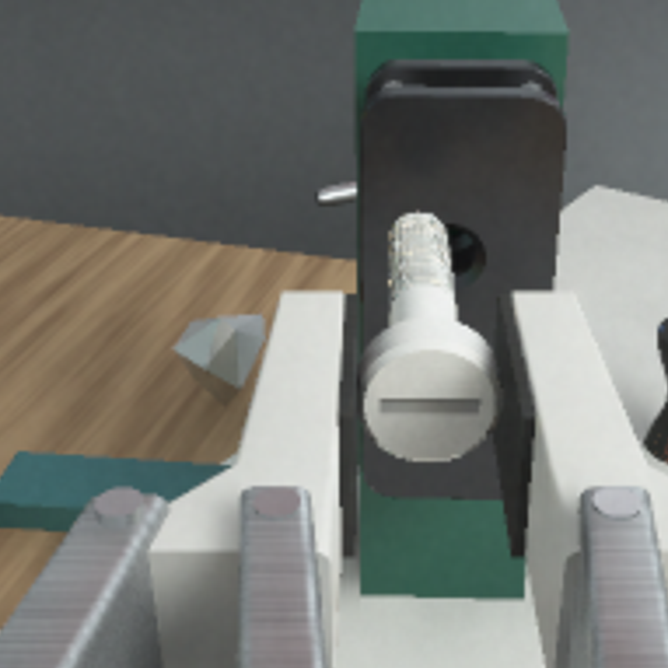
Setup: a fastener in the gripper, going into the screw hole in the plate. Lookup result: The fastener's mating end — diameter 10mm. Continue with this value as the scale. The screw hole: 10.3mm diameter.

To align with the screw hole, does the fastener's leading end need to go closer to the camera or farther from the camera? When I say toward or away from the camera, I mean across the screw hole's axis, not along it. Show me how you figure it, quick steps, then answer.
Tip at (418, 237), screw hole at (448, 258)
Gap along the axis ≈ 19.4 mm
Pushed straight in, it lands at (419, 193)
Its miss has a component of 64.6 px closer to the camera
Scale that way ≈ 4.91 px/mm
Offset = 64.6 / 4.91 = 13.2 mm
Final answer: Farther

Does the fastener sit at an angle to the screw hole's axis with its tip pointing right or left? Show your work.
Tip at (418, 237)
50 mm back along its center line: (429, 397)
If it were straight, that would be at (412, 398)
The difference has a component of 16.4 px right
At about 7.64 px/mm, that's 16.4 / 7.64 = 2.1 mm
Its tail end leans asin(2.1 / 50) = 2° that way, so its tip points left
Final answer: Left

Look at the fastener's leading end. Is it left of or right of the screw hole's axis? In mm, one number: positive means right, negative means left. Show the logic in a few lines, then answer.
Tip at (418, 237), screw hole at (448, 258)
Gap along the axis ≈ 19.4 mm
Pushed straight in, it lands at (419, 193)
Its miss has a component of 29.6 px left
Scale that way ≈ 5.37 px/mm
Offset = 29.6 / 5.37 = 5.5 mm
Final answer: -5.5

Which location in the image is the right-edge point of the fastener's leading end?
(446, 237)

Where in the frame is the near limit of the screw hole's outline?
(449, 233)

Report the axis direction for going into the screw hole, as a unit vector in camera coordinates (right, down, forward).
[0.04, -0.49, 0.87]

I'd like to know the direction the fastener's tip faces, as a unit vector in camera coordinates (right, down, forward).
[0.00, -0.48, 0.87]

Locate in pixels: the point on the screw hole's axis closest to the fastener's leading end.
(450, 306)
